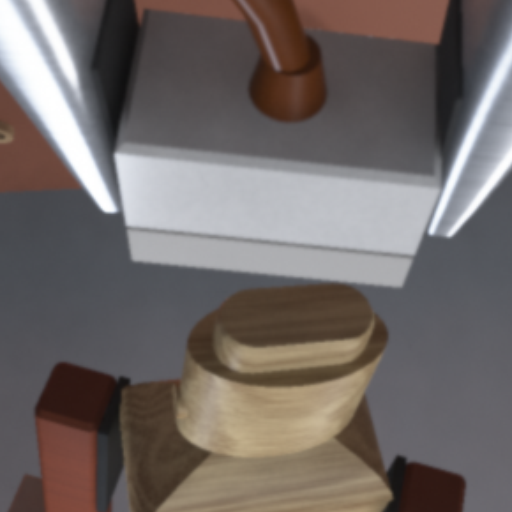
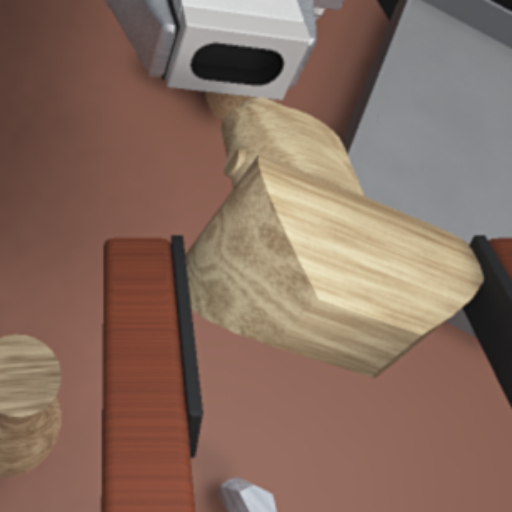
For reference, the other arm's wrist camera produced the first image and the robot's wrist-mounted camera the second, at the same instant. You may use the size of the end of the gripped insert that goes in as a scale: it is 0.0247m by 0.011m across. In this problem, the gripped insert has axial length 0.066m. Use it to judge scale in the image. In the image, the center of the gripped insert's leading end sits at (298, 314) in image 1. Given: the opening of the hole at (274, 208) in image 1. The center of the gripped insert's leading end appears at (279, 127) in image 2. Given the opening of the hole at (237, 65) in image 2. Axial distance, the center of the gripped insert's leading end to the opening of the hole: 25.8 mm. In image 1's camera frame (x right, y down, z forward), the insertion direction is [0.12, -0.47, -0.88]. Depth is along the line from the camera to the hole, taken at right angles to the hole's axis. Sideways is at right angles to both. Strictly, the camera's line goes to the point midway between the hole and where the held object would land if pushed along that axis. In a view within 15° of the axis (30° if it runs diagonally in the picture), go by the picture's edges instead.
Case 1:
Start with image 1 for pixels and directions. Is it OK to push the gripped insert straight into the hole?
No. Tilt the gripped insert's rear end 4° right and 9° away from the camera, pivoting on its tip. Turn it 15° counterclockwise, as seen from its rear end. Shift the gripped insert 5 mm left and 2 mm away from the camera. Then guide it straight in.

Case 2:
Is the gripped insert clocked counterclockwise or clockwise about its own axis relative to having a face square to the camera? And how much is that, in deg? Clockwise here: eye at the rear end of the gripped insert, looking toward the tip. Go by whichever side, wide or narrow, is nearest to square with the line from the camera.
clockwise, 26°

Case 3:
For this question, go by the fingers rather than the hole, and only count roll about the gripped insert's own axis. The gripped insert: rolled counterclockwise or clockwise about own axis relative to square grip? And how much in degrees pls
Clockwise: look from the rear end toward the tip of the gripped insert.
clockwise, 25°
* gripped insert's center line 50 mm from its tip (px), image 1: (253, 454)
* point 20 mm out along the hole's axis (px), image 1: (267, 279)
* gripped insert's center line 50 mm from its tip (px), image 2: (325, 274)
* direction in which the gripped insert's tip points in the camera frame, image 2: [0.00, -0.72, 0.69]
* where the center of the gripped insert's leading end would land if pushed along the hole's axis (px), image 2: (259, 59)
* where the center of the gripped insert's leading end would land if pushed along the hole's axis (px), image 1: (314, 229)
